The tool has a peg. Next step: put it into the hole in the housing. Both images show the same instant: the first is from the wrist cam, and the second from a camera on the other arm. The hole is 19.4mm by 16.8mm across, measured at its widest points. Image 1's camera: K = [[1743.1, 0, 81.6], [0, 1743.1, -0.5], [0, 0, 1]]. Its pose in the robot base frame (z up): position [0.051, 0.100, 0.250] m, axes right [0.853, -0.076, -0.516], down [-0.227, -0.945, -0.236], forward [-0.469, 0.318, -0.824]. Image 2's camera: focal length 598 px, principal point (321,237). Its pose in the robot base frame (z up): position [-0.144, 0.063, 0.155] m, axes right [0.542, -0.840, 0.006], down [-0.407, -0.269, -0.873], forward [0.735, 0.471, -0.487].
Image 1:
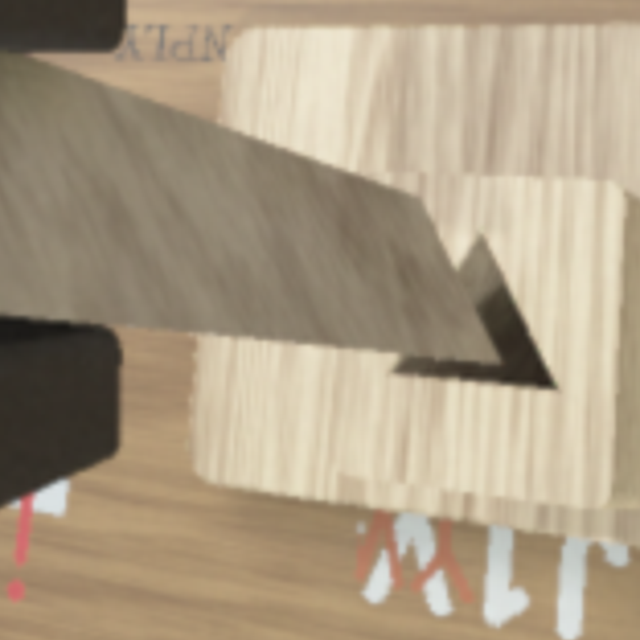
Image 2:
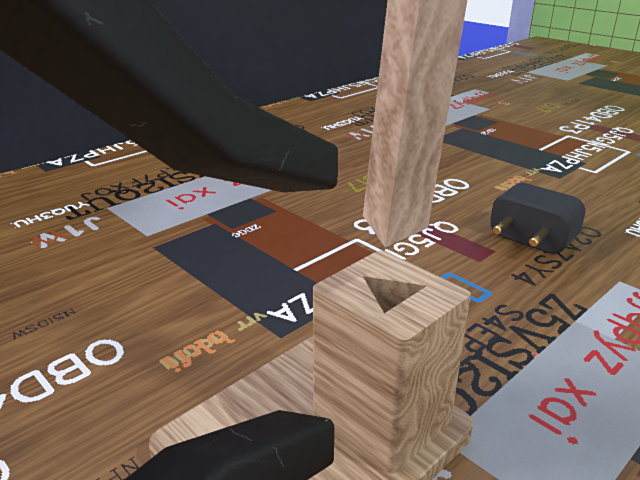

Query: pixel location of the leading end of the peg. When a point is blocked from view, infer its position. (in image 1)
(416,302)

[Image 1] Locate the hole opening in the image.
(474,330)

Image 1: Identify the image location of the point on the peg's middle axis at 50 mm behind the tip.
(225,266)

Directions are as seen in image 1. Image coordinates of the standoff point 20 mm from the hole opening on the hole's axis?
(410,315)

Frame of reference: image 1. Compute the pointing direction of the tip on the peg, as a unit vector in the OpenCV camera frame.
[0.47, 0.21, 0.86]

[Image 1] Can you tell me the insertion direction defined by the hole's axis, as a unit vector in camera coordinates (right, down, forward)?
[0.52, 0.24, 0.82]

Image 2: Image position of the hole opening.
(391,290)

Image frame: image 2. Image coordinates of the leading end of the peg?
(391,232)

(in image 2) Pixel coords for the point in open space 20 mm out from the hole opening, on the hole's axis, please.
(395,229)

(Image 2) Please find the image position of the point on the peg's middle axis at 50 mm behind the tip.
(418,45)

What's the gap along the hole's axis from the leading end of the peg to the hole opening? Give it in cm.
1.85 cm

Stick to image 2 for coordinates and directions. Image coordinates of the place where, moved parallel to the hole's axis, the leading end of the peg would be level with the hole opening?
(387,288)

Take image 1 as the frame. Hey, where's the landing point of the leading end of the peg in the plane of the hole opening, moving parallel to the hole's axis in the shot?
(475,317)

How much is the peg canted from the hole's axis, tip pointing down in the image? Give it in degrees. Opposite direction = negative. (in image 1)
-1.2

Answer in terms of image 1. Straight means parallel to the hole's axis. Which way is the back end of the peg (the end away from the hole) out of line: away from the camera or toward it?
Toward it

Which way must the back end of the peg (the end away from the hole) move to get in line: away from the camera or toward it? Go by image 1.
Away from the camera

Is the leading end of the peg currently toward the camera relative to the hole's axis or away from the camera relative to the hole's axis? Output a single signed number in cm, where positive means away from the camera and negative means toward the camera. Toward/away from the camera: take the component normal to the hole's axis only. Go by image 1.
0.02

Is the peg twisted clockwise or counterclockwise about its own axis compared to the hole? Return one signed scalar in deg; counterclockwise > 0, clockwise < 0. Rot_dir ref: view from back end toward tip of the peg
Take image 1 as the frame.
0.0

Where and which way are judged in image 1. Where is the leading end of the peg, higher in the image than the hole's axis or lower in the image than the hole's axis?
Higher

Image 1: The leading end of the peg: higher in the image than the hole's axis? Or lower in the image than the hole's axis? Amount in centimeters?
Higher, 0.14 cm

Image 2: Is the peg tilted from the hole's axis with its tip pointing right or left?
Left

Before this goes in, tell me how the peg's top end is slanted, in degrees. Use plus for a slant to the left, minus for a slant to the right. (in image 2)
-3.5°
